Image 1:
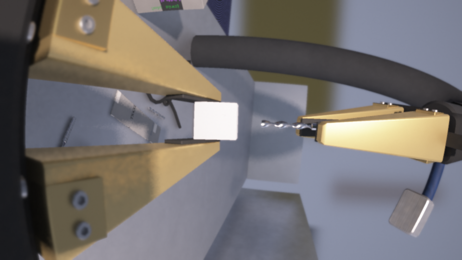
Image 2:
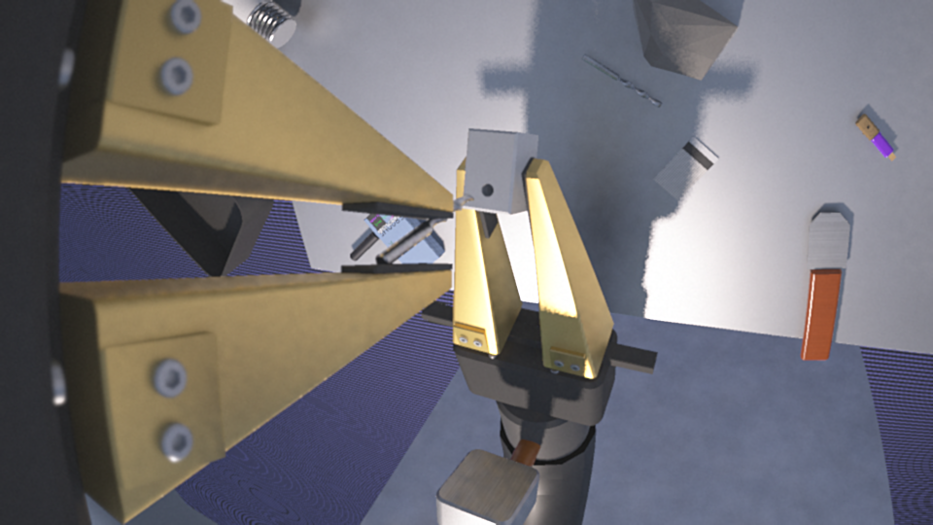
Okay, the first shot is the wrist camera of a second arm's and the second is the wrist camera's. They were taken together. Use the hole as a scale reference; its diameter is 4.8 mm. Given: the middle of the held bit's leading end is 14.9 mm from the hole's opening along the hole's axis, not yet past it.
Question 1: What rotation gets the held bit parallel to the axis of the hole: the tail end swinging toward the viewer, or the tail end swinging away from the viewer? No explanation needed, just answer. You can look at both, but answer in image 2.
toward
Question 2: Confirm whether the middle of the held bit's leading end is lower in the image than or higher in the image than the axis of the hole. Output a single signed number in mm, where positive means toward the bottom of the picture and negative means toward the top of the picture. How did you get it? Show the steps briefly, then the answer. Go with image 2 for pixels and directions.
Leading end at x=469, y=197, hole at x=487, y=190
Gap along the axis ≈ 14.9 mm
Pushed straight in, it lands at x=487, y=194
Its miss has a component of 4.3 px toward the bottom of the picture
Scale that way ≈ 2.83 px/mm
Offset = 4.3 / 2.83 = 1.5 mm
Final answer: 1.5
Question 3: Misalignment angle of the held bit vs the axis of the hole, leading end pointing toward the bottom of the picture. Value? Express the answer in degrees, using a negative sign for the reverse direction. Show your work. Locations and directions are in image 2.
Leading end at x=469, y=197
50 mm back along its center line: x=384, y=259
If it were straight, that would be at x=379, y=209
The difference has a component of 50.2 px toward the bottom of the picture
At about 4.04 px/mm, that's 50.2 / 4.04 = 12.4 mm
Its tail end leans asin(12.4 / 50) = 14° that way, so its leading end points toward the top of the picture
Final answer: -14
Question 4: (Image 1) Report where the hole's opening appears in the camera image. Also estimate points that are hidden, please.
x=235, y=122
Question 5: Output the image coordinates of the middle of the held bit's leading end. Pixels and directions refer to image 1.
x=261, y=123
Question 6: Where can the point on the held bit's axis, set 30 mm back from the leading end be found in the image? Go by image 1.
x=313, y=126
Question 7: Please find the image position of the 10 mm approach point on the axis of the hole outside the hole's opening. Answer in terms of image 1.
x=252, y=122
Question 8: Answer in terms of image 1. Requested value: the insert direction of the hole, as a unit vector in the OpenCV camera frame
[-0.98, -0.03, -0.19]
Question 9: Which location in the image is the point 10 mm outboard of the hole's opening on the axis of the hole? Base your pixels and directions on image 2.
x=475, y=191
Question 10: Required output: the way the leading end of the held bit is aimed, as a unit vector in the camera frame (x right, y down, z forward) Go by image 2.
[0.43, -0.41, 0.81]
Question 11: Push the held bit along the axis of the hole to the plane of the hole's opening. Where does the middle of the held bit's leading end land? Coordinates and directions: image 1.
x=235, y=122
